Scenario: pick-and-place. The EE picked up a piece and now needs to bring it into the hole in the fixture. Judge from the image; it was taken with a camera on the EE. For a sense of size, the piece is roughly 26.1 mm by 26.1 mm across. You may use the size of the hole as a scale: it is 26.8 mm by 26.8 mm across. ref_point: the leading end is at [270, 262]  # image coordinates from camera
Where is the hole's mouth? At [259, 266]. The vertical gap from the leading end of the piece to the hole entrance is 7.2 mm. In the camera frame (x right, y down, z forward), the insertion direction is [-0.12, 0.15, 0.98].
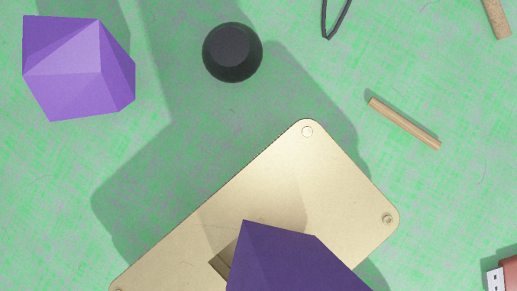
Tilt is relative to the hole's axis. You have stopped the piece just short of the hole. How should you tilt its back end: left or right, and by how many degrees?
Left, 8°
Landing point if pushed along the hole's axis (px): [270, 257]
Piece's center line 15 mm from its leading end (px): [276, 276]
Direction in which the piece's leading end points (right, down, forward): [-0.26, 0.12, 0.96]
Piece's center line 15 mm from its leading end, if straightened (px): [270, 275]

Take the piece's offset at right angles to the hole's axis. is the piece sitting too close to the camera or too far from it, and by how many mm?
too close to the camera, 3.8 mm

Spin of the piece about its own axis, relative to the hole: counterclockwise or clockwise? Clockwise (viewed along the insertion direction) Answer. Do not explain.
Counterclockwise

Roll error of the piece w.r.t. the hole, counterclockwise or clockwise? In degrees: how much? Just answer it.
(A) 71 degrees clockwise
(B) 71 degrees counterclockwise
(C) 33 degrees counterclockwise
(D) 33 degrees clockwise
C
